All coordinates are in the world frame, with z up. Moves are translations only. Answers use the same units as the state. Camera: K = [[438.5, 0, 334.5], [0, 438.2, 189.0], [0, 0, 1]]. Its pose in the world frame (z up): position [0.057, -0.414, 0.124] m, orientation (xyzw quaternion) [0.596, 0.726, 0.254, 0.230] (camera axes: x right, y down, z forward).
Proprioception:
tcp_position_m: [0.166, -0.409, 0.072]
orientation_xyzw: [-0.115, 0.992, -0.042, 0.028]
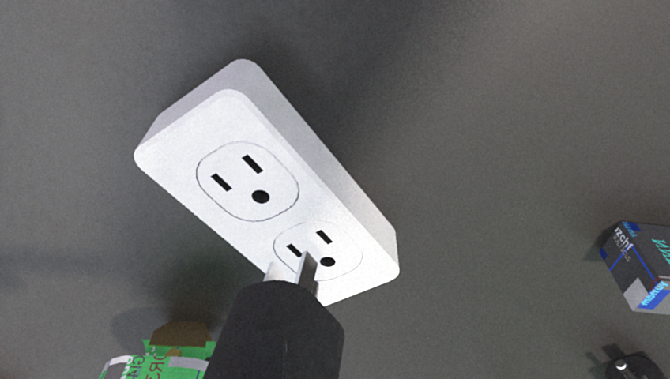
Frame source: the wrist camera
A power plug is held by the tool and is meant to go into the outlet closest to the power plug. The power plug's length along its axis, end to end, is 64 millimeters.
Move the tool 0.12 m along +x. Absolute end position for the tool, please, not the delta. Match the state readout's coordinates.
[0.286, -0.409, 0.072]
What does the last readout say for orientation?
[-0.115, 0.992, -0.042, 0.028]
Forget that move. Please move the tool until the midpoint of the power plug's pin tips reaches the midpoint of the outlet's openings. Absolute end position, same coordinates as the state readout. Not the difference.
[0.172, -0.404, 0.057]
